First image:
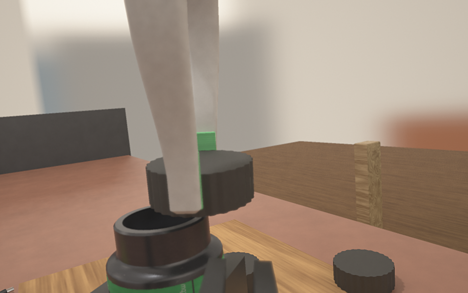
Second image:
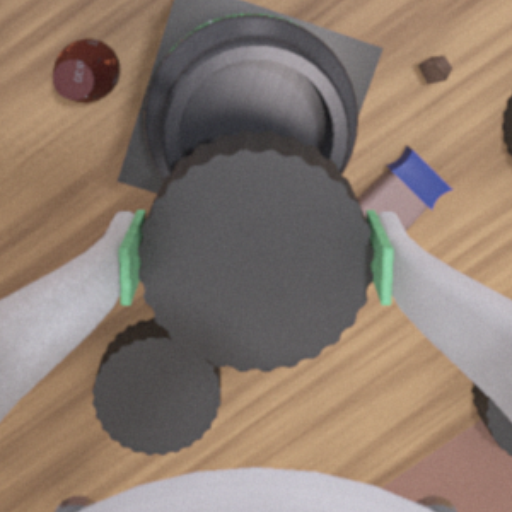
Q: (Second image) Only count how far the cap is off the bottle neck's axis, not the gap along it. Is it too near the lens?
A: No
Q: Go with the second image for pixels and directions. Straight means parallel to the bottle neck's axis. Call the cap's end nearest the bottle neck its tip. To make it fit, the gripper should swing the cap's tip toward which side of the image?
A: Left
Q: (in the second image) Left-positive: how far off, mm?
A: 6.6 mm
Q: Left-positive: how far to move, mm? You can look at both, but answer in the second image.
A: -6.6 mm
